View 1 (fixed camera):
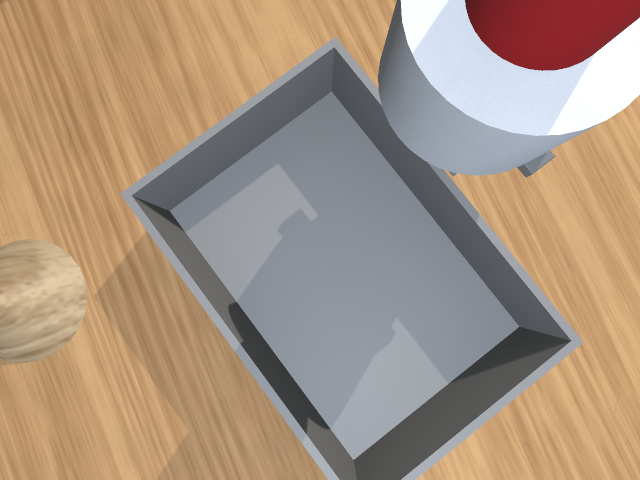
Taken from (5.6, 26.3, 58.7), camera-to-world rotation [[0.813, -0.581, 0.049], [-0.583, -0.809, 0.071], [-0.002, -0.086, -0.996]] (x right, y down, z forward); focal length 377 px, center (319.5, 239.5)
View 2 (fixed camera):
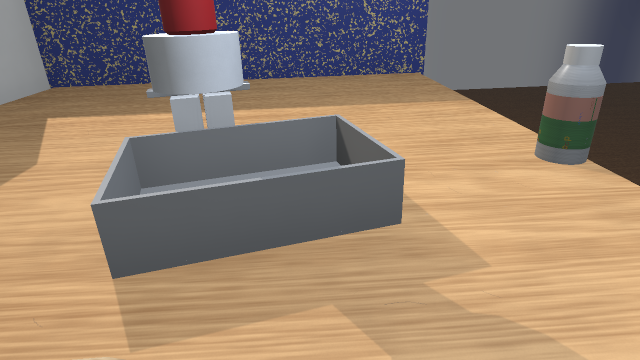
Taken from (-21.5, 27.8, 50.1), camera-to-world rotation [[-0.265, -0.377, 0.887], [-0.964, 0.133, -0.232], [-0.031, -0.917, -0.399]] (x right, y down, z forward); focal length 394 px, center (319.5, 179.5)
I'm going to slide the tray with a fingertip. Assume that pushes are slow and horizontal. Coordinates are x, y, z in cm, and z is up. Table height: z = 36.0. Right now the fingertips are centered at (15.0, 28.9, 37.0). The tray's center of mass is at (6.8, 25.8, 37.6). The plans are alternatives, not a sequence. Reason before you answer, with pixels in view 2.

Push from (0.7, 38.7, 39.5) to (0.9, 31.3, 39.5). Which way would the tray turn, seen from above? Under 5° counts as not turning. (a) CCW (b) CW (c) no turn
Center of mass: (253, 186)
Path: (24, 231) to (167, 209)
Looking along the push, its line passes 5.7 cm right of the center of mass.
Pushing on the right turns it counterclockwise.
Answer: a

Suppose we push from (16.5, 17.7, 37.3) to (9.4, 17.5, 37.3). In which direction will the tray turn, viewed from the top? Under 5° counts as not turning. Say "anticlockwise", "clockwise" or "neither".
Center of mass: (253, 186)
Path: (320, 142) to (343, 165)
Looking along the push, its line passes 8.3 cm left of the center of mass.
Pushing on the left turns it clockwise.
Answer: clockwise

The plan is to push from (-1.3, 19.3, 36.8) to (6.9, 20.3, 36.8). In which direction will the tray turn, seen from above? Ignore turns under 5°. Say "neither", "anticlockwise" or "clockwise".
Center of mass: (253, 186)
Path: (370, 234) to (321, 186)
Looking along the push, its line passes 5.4 cm right of the center of mass.
Pushing on the right turns it counterclockwise.
Answer: anticlockwise
